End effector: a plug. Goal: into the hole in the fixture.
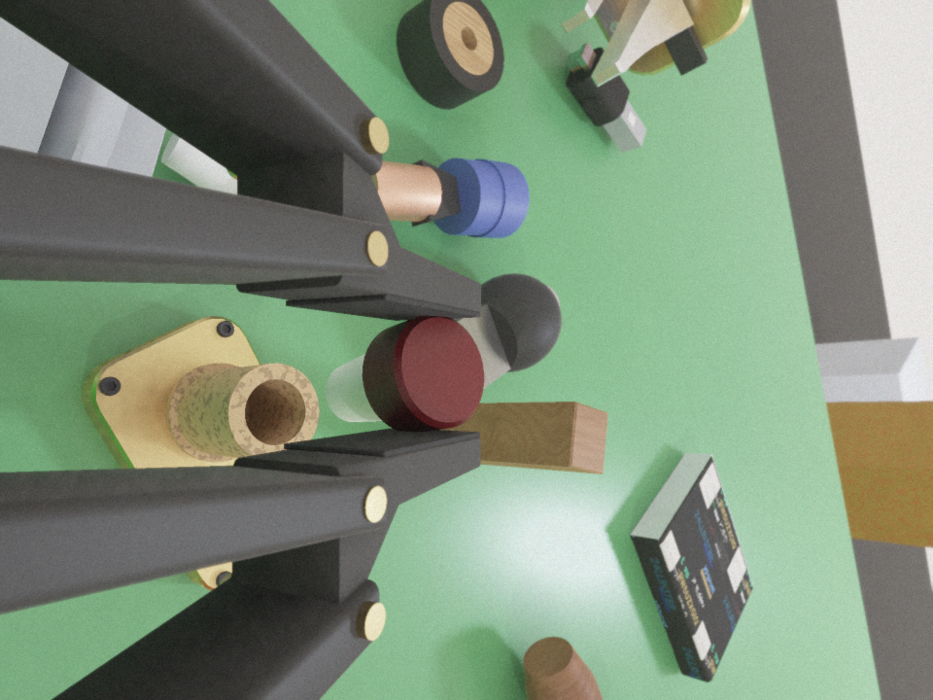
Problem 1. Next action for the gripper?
Swing the plug's rear end 6.3 deg toward the bottom of the picture and 2.8 deg to the far side, pivoting on its leading end. Move the plug 0.0040 m toward the bottom of the picture and 0.0039 m to the near side. Then push it straight in.

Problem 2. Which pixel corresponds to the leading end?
[351, 393]

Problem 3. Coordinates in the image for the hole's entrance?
[276, 412]

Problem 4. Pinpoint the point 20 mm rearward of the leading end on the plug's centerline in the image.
[404, 379]

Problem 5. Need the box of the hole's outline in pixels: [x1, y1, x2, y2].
[244, 379, 305, 445]

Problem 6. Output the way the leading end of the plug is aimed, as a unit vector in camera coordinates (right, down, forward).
[-0.65, 0.18, 0.74]

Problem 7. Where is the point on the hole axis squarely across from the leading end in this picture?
[336, 411]

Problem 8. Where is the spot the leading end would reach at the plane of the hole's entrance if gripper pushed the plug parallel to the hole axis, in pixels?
[290, 395]

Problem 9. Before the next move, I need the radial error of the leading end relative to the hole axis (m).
0.0056
